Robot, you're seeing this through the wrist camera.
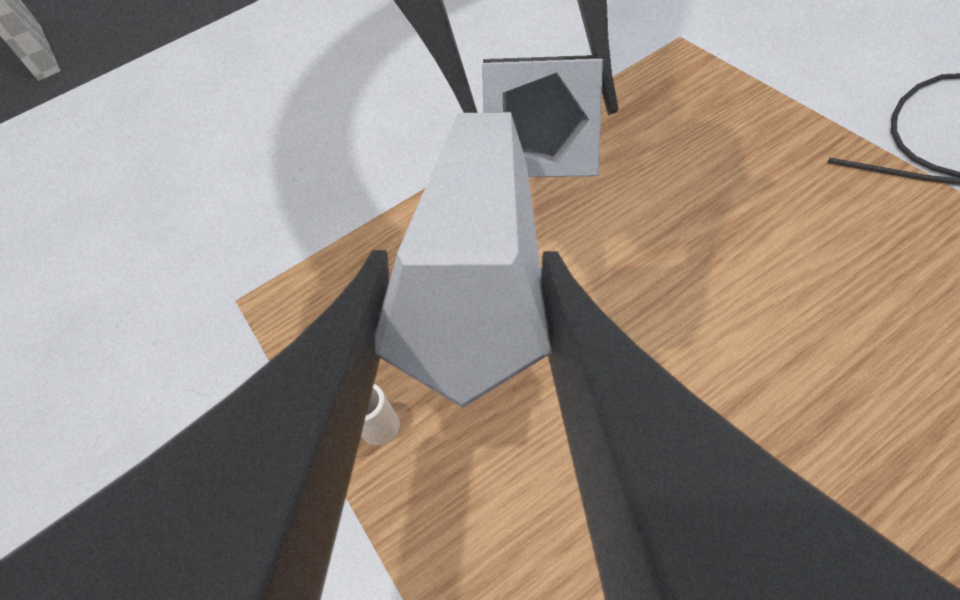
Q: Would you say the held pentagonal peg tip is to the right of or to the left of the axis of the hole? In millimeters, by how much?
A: left, 17.2 mm

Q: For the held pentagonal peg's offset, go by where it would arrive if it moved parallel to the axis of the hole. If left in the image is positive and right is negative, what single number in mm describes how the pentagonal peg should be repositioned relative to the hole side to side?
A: -17.2 mm

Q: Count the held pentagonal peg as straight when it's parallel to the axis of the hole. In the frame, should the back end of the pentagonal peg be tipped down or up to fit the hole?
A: up

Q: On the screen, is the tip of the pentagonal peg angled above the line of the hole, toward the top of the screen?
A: Yes

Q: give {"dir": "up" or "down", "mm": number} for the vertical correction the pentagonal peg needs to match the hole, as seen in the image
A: {"dir": "up", "mm": 8.3}

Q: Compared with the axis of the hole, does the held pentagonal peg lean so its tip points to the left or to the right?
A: left

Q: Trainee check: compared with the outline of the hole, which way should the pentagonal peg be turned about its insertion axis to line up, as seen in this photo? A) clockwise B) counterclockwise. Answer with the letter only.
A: B

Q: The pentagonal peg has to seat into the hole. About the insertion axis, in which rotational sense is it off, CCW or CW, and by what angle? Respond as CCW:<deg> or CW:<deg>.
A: CW:19
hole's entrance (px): [541, 120]
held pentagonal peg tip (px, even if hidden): [484, 148]
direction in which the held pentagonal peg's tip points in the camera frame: [0.04, -0.43, 0.90]
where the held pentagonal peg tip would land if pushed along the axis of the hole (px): [485, 148]
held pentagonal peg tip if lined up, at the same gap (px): [541, 121]
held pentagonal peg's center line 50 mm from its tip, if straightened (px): [469, 174]
